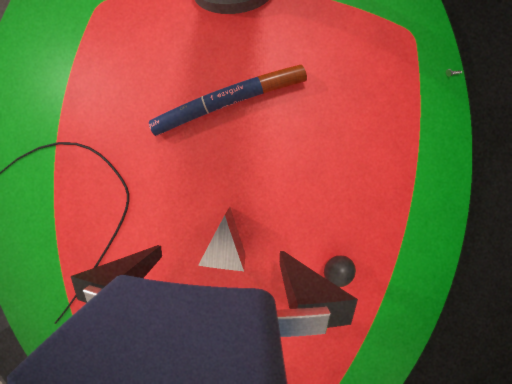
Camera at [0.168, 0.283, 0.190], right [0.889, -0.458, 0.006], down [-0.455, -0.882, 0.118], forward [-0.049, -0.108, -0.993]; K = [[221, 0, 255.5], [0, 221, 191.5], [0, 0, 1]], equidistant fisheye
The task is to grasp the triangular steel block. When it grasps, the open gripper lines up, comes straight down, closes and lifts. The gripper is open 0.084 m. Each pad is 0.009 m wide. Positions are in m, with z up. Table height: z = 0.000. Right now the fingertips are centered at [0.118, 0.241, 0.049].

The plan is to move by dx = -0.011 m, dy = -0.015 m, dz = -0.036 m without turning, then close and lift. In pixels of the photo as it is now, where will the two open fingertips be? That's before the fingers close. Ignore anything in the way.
[176, 255] and [271, 259]

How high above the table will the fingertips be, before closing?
0.013 m

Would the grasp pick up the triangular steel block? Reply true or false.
true

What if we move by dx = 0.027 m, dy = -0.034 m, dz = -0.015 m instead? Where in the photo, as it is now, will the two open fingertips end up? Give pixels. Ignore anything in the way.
[219, 267] and [325, 267]

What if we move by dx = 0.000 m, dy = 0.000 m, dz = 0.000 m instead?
[162, 251] and [279, 257]

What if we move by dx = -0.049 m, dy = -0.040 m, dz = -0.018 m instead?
[153, 299] and [245, 309]

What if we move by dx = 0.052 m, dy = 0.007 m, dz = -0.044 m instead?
[226, 201] and [323, 202]

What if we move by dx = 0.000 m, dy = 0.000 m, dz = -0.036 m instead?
[177, 235] and [274, 239]

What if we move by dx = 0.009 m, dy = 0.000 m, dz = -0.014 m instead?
[177, 240] and [287, 244]

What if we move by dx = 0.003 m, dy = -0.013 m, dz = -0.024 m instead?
[183, 252] and [286, 256]
